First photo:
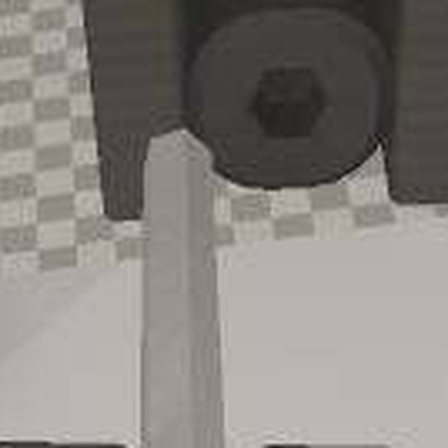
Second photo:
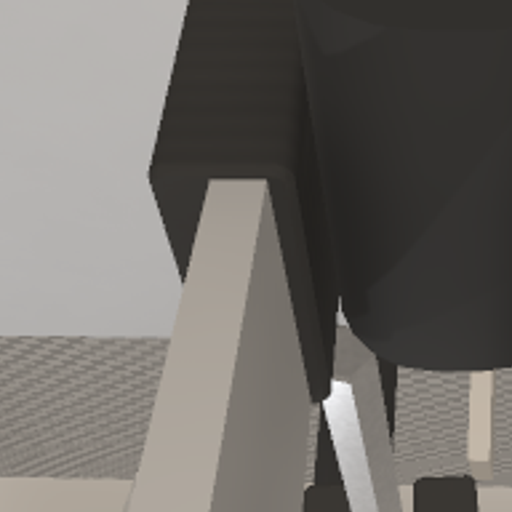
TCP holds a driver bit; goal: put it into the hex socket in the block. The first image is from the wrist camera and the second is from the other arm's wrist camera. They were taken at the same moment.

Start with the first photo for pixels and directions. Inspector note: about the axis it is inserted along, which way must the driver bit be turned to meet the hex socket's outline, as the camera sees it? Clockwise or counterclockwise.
clockwise

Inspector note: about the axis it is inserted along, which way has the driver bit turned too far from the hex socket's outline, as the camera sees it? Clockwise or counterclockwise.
counterclockwise

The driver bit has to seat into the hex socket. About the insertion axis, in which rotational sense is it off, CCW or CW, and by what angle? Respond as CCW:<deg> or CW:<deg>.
CCW:14.2

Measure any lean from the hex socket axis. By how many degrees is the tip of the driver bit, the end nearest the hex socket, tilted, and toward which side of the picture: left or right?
1.5° to the left

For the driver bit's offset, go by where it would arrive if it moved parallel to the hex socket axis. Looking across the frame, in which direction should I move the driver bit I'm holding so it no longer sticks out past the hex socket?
To the right.

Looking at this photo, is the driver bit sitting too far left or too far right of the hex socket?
It's sitting too far left.
